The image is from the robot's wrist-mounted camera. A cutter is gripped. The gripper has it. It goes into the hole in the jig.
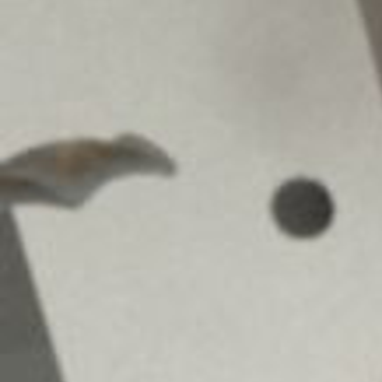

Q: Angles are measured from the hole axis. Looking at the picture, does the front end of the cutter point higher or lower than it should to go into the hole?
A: higher

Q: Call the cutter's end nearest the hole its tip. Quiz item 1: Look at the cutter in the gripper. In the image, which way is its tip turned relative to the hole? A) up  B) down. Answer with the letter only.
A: A

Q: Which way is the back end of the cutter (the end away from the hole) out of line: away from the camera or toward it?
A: Toward it

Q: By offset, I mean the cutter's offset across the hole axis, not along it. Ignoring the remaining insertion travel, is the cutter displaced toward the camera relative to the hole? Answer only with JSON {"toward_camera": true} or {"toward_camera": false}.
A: {"toward_camera": false}

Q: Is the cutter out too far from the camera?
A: Yes

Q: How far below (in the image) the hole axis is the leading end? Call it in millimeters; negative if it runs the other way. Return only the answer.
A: -7.2

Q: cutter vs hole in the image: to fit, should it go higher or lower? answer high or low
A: low

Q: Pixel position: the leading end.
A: (147, 155)

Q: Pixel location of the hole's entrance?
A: (301, 208)

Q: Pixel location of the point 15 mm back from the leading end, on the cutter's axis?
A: (52, 179)

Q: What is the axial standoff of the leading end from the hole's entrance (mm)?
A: 14.8

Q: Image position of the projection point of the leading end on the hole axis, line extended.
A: (222, 217)

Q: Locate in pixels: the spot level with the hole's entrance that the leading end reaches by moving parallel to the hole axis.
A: (233, 151)
